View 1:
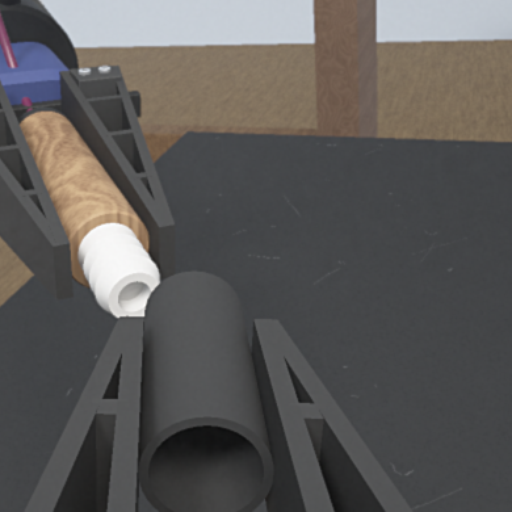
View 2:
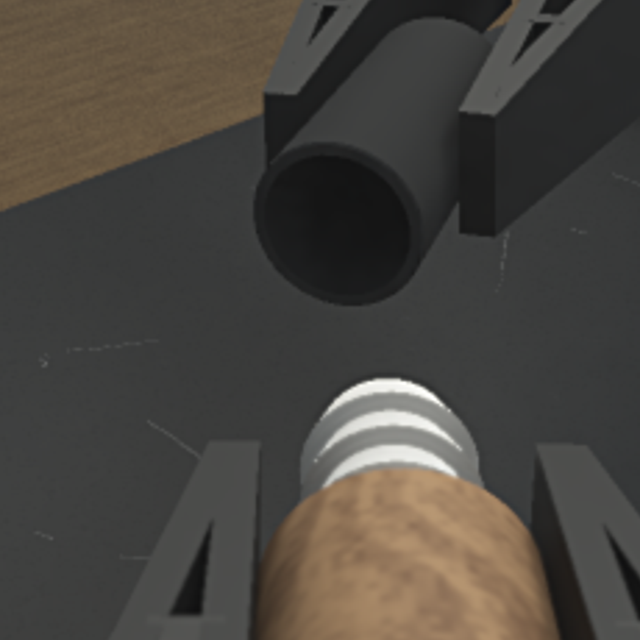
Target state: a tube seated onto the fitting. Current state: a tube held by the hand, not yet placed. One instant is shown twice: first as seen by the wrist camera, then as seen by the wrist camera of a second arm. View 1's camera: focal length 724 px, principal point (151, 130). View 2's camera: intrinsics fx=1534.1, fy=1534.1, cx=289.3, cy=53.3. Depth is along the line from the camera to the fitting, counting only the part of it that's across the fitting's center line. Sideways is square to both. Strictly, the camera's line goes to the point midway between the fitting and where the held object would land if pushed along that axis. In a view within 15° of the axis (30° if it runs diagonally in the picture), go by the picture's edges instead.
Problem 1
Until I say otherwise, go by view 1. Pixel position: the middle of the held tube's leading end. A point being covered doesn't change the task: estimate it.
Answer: (193, 314)
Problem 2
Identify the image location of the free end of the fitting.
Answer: (134, 296)
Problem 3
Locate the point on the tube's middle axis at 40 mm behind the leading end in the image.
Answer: (204, 456)
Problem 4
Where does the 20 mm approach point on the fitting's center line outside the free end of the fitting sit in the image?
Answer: (163, 345)
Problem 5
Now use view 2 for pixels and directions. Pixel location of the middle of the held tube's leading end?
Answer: (336, 226)
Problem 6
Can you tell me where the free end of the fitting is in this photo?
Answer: (386, 439)
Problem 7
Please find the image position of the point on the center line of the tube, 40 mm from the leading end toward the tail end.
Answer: (432, 96)
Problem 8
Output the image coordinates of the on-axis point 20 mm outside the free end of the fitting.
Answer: (377, 339)
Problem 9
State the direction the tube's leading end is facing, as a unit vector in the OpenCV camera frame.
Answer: [-0.35, 0.33, -0.88]
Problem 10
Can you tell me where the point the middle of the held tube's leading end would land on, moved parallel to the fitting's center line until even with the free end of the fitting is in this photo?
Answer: (341, 339)
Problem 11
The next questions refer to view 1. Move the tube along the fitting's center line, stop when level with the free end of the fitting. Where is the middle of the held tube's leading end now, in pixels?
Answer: (151, 254)
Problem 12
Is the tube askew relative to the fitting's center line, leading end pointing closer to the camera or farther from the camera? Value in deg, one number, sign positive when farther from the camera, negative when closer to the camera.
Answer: 12
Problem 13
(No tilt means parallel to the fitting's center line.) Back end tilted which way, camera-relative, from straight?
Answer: Toward the camera.
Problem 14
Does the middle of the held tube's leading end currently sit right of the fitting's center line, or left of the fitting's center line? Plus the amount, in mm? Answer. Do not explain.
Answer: Right, 8.9 mm
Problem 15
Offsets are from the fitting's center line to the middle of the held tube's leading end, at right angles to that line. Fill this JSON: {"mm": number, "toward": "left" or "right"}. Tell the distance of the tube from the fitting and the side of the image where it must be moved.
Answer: {"mm": 8.9, "toward": "left"}
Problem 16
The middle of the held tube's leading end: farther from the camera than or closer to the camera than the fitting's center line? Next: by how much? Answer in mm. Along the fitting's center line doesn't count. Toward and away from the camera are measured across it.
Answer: Closer, 7.6 mm
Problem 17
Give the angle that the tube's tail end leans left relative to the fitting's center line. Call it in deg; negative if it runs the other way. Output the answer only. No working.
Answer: 16
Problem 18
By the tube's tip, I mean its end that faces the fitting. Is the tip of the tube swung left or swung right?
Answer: It's swung right.
